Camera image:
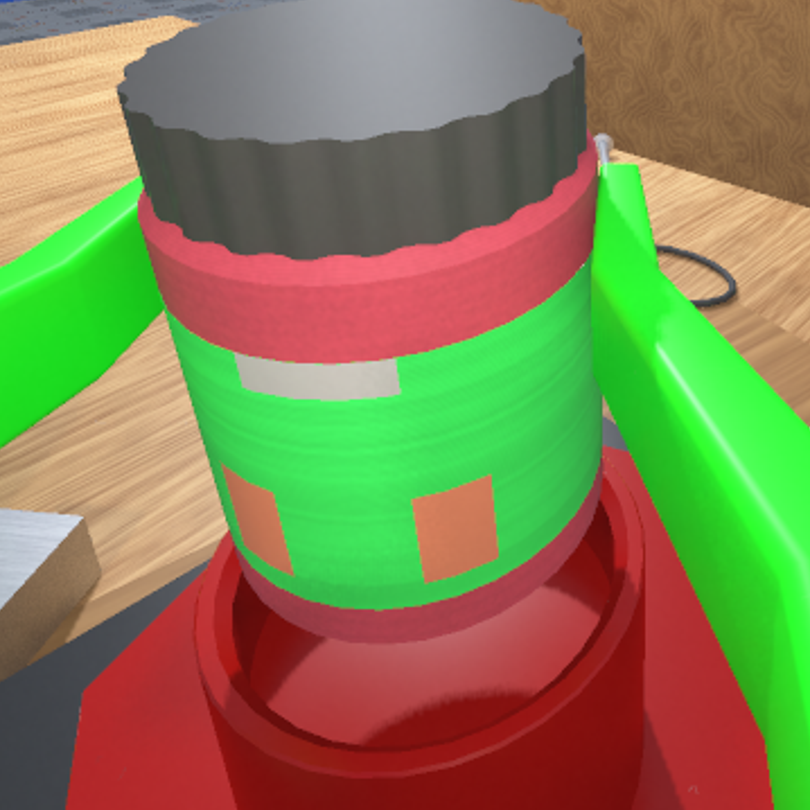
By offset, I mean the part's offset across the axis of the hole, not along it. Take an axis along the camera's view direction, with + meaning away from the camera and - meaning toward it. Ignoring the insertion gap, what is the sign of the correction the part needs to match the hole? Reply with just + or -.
-

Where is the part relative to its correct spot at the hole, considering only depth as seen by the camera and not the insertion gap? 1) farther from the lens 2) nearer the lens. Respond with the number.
1

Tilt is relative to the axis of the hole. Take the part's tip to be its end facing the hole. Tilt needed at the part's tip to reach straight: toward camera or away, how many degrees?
Toward, 4°

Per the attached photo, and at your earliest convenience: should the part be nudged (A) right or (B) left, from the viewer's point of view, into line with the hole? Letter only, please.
B

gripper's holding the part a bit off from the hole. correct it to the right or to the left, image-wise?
to the left

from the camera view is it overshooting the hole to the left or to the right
to the right
